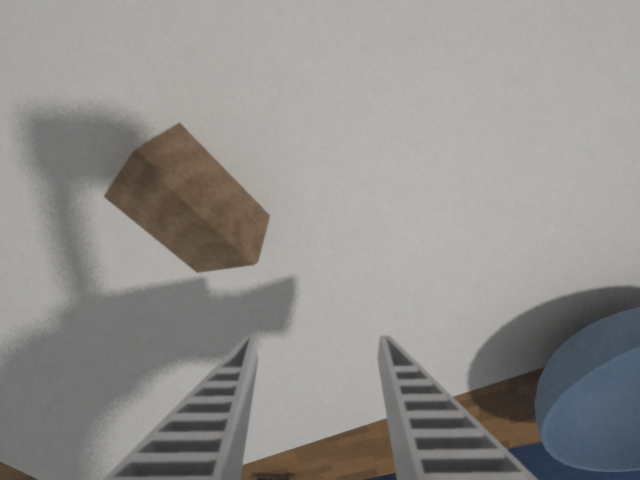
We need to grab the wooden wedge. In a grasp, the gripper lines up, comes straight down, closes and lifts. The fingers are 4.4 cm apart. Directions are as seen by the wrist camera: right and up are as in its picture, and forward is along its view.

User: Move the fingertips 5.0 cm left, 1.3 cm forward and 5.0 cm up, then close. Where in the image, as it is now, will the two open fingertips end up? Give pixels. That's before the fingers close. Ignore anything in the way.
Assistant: (136, 212) and (246, 211)

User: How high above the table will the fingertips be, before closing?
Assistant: 2.6 cm

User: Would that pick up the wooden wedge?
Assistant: No
